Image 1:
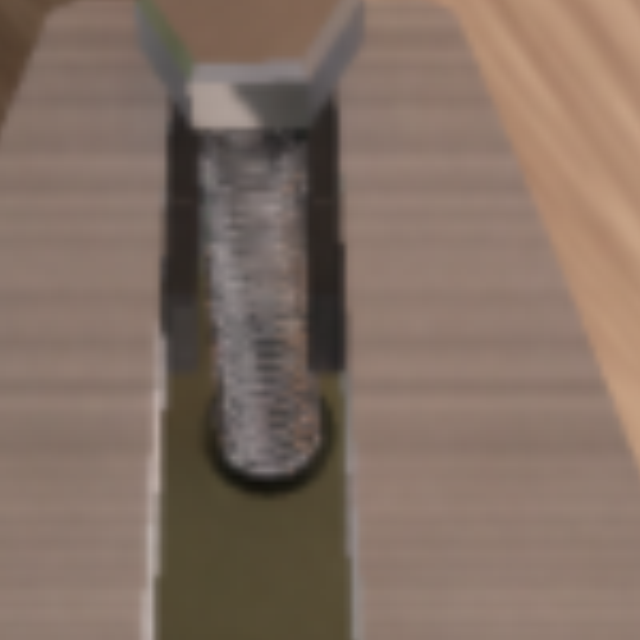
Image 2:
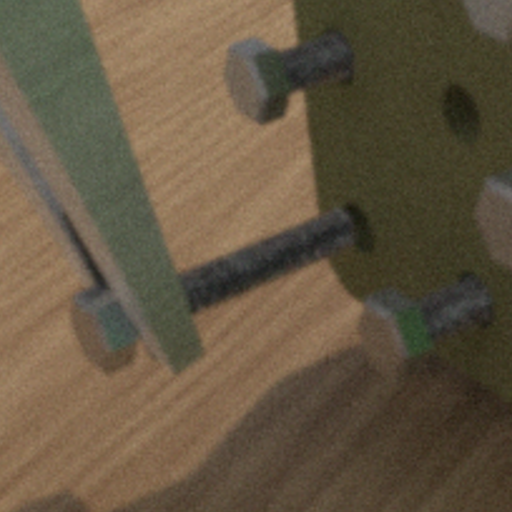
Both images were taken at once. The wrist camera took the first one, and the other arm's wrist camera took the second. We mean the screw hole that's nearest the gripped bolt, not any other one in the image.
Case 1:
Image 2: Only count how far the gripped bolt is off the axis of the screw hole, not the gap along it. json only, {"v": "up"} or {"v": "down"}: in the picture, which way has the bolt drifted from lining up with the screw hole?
{"v": "up"}

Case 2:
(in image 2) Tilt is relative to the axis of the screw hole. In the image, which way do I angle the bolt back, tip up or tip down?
Tip down

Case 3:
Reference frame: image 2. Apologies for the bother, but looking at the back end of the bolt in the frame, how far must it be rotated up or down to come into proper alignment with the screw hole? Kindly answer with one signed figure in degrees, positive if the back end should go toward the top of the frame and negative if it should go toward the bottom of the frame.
+1.9°
